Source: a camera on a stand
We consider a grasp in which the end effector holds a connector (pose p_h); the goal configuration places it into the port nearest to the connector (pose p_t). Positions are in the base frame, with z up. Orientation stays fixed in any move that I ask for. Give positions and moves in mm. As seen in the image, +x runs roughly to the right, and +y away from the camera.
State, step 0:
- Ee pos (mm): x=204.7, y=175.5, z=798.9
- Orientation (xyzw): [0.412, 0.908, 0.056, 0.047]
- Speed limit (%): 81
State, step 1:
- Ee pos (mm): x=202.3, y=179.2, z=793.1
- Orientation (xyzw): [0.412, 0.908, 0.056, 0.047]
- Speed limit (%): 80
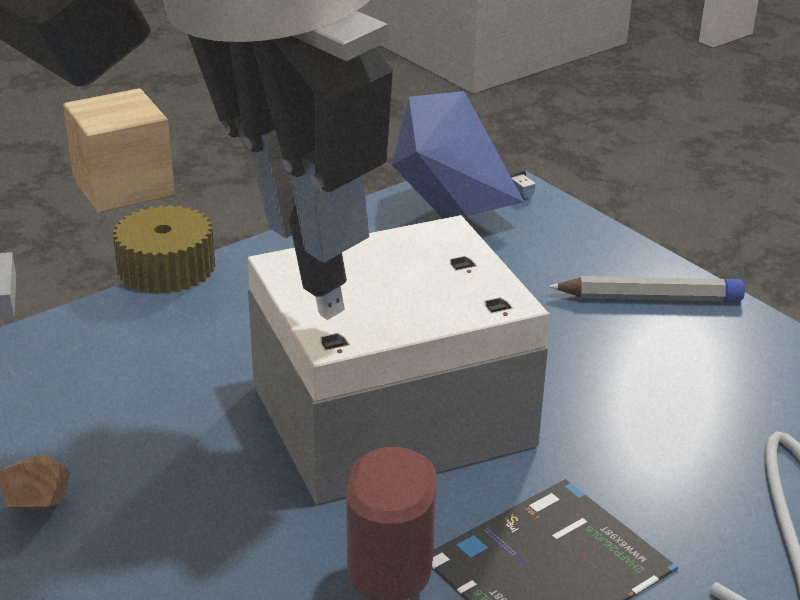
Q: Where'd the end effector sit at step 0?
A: x=204.7, y=175.5, z=798.9
